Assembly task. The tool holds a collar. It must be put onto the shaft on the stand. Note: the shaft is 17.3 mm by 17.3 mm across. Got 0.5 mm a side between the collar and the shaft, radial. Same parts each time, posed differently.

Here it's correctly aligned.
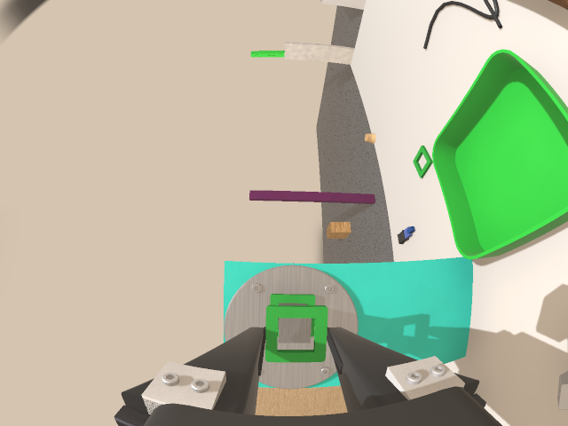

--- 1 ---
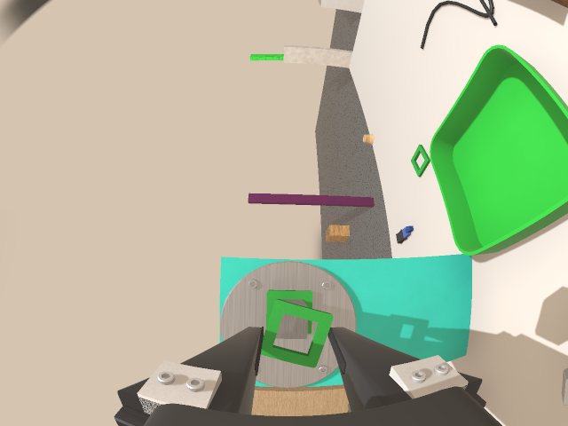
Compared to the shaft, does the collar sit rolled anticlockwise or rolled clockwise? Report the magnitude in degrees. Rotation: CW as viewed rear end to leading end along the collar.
Clockwise, 16°

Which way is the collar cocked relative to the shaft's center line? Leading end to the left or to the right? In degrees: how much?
Left, 1°

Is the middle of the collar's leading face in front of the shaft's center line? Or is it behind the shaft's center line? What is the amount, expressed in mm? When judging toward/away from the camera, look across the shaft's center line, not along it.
Behind, 4 mm

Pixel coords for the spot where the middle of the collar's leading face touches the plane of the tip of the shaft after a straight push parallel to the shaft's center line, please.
[294, 329]

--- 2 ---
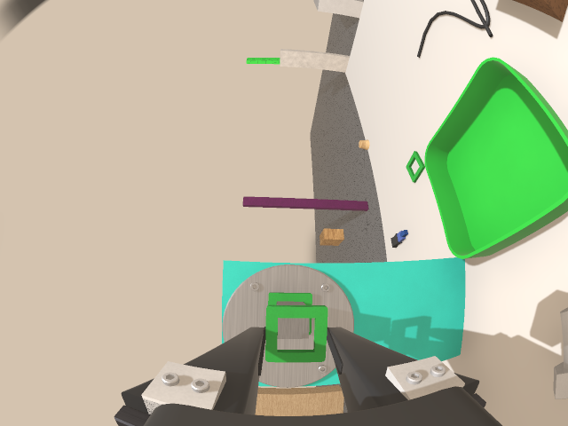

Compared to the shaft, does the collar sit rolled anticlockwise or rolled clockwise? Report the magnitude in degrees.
0°

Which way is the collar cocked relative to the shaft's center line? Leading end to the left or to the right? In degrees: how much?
Right, 2°

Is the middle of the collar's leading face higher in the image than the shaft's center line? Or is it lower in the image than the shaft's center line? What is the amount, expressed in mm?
Lower, 2 mm

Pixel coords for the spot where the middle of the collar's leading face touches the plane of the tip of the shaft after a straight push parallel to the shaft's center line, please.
[293, 327]

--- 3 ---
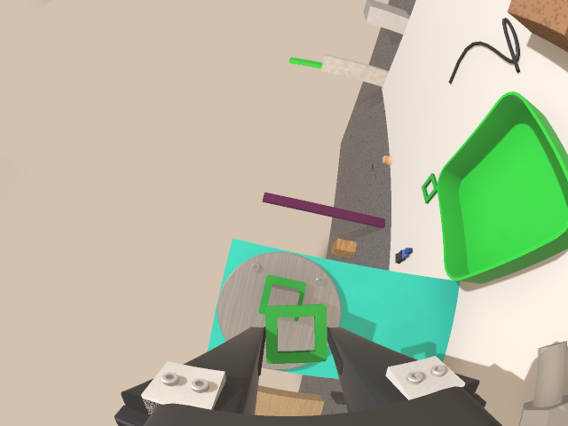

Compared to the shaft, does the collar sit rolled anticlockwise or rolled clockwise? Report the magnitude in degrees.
Anticlockwise, 13°

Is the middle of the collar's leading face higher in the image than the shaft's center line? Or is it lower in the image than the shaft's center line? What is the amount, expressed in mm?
Lower, 12 mm

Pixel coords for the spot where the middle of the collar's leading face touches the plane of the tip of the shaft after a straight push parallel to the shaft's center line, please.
[293, 322]

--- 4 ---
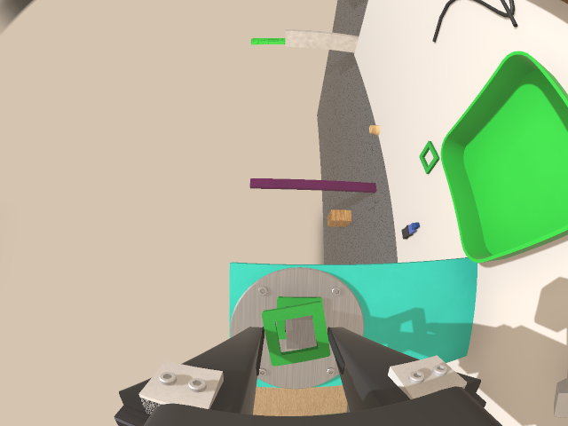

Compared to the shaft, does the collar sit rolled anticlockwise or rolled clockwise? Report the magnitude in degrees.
Anticlockwise, 11°

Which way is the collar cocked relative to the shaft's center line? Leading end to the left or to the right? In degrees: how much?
Left, 1°

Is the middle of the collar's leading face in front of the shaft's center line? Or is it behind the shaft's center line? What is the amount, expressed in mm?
In front, 5 mm

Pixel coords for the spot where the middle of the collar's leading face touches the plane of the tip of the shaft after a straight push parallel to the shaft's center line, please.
[295, 328]

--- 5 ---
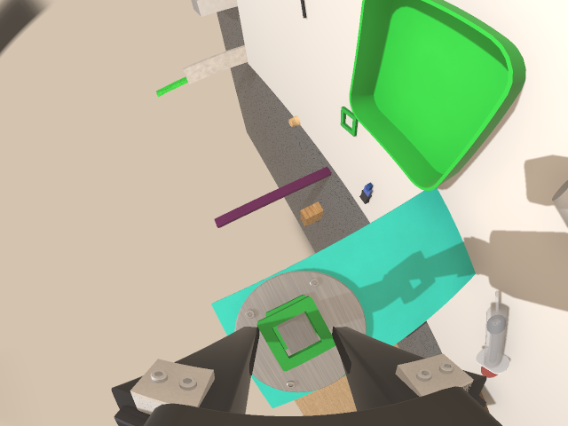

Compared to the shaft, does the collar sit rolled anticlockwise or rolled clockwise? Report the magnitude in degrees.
0°

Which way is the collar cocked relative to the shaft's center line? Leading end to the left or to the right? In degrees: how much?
Left, 2°

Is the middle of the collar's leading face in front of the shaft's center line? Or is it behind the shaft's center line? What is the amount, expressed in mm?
In front, 4 mm

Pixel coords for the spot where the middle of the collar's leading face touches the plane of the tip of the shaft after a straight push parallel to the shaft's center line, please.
[294, 328]

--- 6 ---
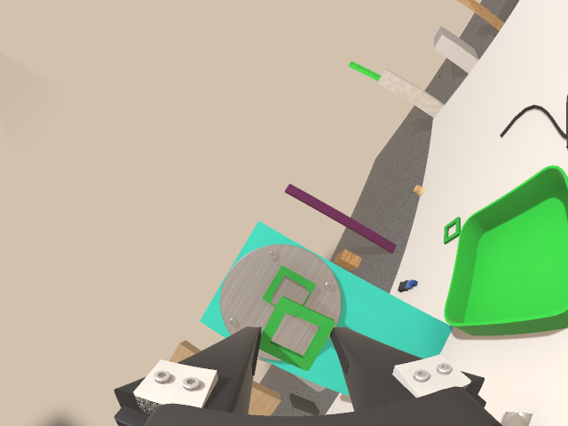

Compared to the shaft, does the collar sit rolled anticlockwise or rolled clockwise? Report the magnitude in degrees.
Anticlockwise, 3°

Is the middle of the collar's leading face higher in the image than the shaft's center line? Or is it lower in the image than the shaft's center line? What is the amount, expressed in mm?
Lower, 14 mm

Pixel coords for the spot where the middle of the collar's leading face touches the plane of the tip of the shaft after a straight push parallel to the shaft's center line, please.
[292, 319]
